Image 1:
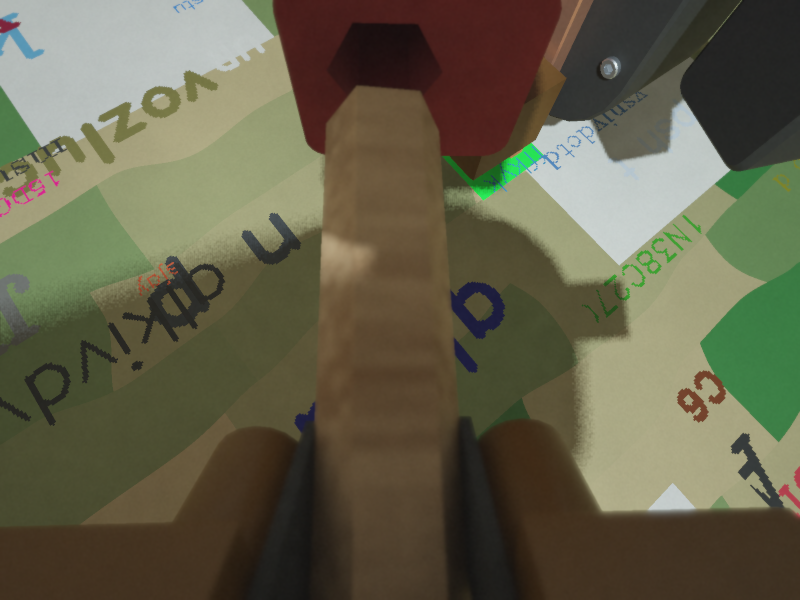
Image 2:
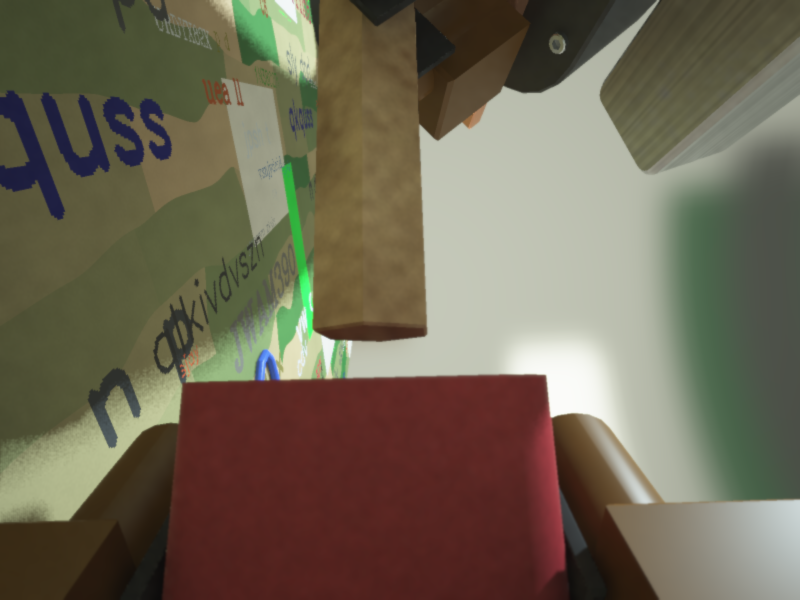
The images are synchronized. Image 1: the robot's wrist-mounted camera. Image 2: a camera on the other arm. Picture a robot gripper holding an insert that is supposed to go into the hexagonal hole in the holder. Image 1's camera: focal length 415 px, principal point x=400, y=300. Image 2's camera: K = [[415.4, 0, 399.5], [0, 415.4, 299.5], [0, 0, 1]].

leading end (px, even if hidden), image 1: x=383, y=125
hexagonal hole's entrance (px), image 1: x=385, y=71
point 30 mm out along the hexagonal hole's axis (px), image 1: x=387, y=221
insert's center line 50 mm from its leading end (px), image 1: x=388, y=413
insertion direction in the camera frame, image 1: [-0.03, -0.94, 0.33]
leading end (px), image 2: x=373, y=334
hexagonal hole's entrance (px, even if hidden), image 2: x=400, y=384
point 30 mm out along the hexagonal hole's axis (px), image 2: x=396, y=209
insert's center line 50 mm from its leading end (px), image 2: x=370, y=74
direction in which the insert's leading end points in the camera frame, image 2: [0.02, 0.97, -0.22]
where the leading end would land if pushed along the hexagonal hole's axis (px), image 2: x=373, y=385
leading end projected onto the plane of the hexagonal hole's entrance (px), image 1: x=383, y=90

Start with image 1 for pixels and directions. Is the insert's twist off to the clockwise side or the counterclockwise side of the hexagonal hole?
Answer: clockwise

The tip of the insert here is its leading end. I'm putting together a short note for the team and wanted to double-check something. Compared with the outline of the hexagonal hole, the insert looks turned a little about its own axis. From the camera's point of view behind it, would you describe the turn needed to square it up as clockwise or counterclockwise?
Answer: Counterclockwise

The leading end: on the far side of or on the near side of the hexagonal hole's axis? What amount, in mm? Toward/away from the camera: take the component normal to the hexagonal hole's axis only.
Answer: far side, 4.2 mm

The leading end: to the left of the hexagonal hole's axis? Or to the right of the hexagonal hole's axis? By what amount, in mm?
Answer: left, 0.4 mm
